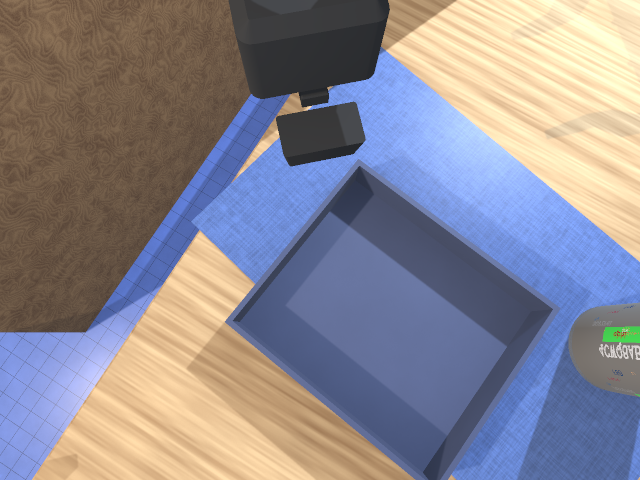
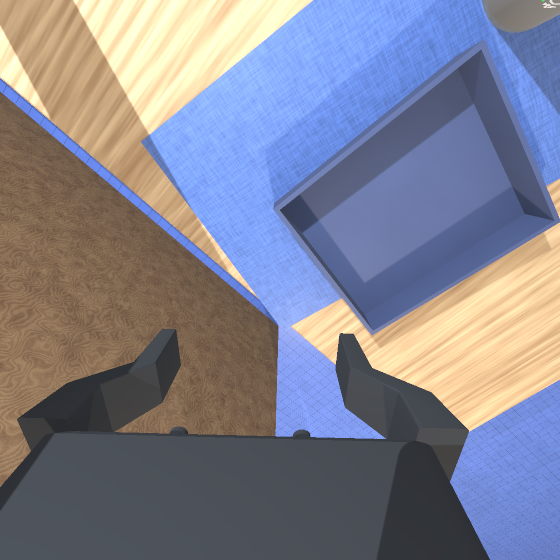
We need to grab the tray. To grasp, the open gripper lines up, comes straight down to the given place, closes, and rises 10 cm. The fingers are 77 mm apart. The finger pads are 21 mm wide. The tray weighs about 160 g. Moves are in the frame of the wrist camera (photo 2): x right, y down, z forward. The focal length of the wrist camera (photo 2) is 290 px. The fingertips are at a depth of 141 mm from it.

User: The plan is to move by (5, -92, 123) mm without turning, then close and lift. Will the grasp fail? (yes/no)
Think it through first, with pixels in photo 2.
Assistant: Open fingertips: (231, 215) and (316, 217)
Their height above the table: 17 mm
Way in: clear.
The fingers overlap it by 19 mm from their tips.
Width at the pads: 18 mm
Once gripped, the pads press on it about 15° from head-on.
Weight: about 160 g
Center of mass: (405, 210), 112 mm horizontally from the middle of where it's gripped
The pads can hold that.
Answer: no
